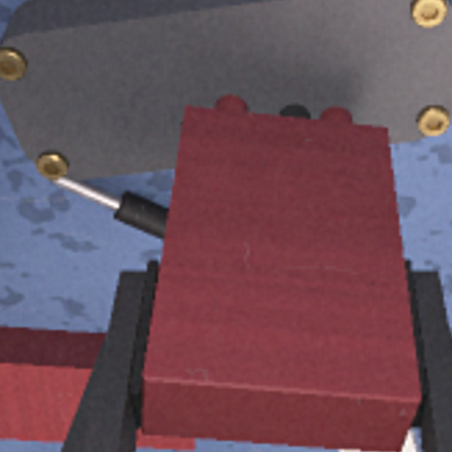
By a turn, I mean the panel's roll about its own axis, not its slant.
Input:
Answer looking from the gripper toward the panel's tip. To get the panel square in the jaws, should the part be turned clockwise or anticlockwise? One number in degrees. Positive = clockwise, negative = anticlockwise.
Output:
-7.2

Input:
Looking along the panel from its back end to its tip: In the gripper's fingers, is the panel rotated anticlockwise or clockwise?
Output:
clockwise

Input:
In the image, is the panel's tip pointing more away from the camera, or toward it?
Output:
away
